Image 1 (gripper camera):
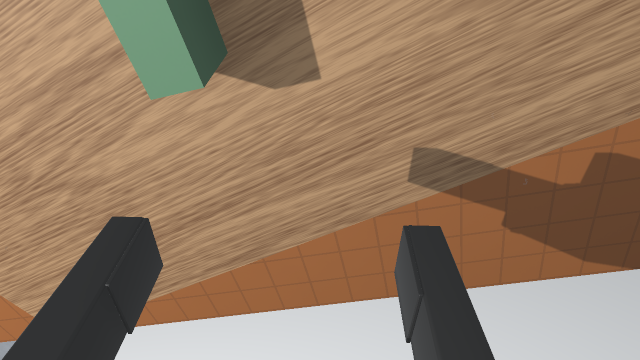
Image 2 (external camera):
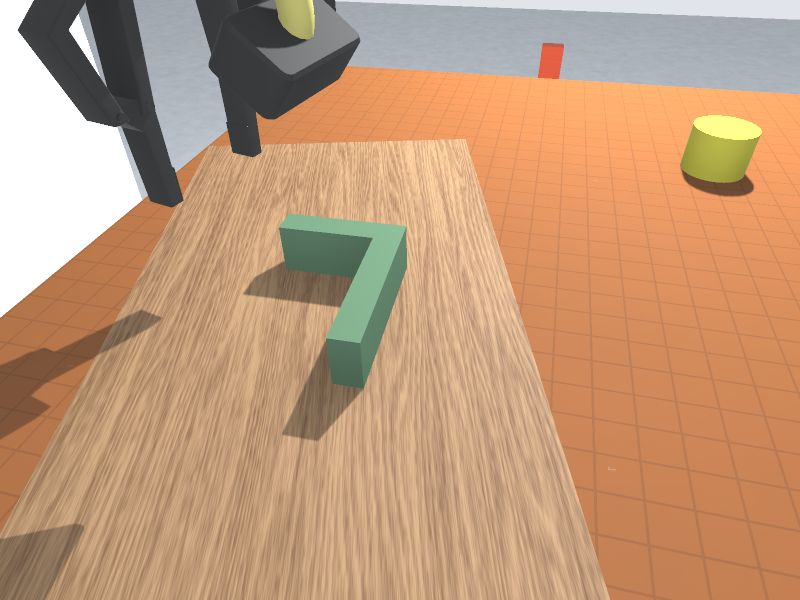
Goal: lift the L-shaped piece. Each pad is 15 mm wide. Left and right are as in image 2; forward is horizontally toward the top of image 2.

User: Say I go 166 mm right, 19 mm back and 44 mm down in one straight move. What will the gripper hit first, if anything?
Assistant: Nothing
